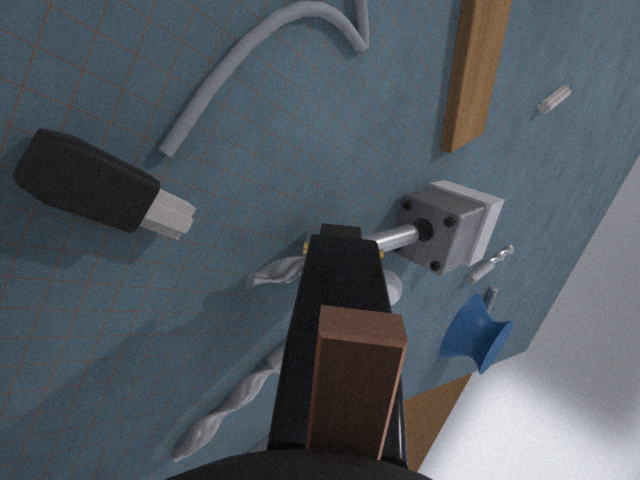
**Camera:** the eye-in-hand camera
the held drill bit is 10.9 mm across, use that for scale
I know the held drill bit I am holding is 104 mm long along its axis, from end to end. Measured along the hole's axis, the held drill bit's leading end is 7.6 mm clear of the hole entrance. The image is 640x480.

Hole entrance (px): (422, 230)
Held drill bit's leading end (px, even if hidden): (411, 233)
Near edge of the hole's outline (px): (432, 226)
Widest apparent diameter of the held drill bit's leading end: 15 px
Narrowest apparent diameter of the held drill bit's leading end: 12 px
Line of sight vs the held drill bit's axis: 38 degrees
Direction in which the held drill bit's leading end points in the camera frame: [0.79, -0.18, 0.59]
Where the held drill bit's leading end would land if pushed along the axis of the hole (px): (418, 230)
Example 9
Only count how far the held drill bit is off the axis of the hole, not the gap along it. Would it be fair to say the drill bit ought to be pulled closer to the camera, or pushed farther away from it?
pulled
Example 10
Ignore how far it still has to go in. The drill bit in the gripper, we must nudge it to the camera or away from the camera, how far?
To the camera, 2.4 mm.
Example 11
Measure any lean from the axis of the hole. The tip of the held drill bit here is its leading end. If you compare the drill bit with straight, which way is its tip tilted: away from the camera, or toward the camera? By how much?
Toward the camera, 3 degrees
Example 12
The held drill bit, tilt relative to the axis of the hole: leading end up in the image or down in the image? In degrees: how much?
Down, 3 degrees
